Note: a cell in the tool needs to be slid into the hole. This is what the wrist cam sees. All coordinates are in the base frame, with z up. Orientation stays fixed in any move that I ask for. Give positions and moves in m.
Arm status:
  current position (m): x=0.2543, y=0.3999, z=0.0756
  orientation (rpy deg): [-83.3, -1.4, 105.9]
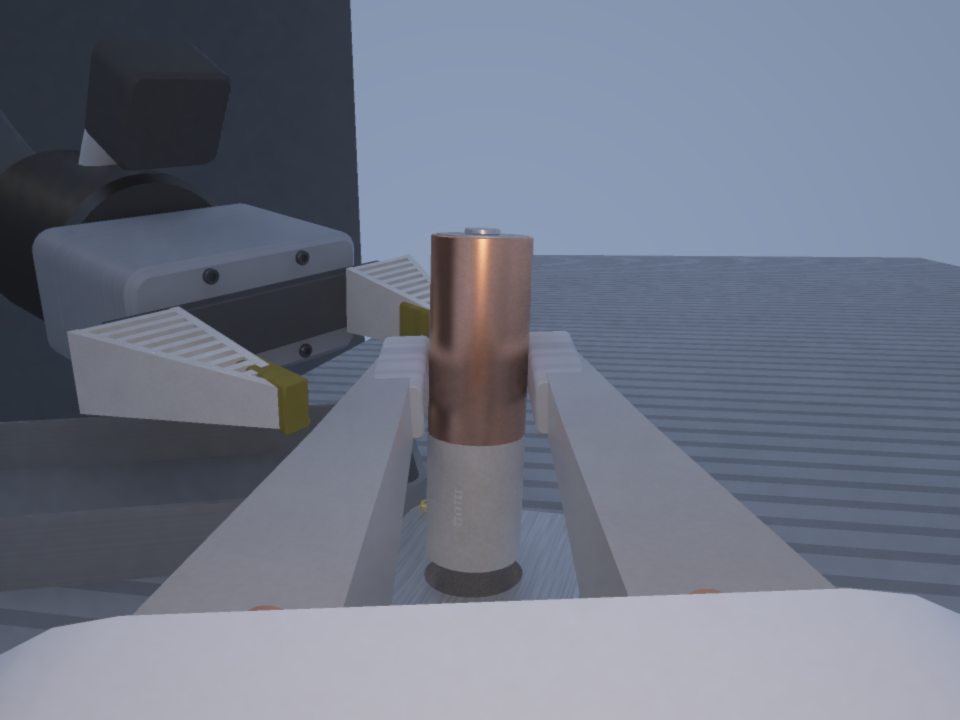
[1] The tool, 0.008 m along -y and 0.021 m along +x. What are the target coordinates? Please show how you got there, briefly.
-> Now at x=0.2543, y=0.3999, z=0.0756
Move by x=0.0210, y=-0.0080, z=0.0000
x: 0.2543 + 0.0210 = 0.2753
y: 0.3999 - 0.0080 = 0.3919
z: 0.0756 + 0.0000 = 0.0756
Final answer: x=0.2753, y=0.3919, z=0.0756
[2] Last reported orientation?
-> [-83.3, -1.4, 105.9]
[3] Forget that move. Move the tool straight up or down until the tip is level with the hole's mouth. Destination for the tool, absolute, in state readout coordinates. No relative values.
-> x=0.2543, y=0.3999, z=0.0731
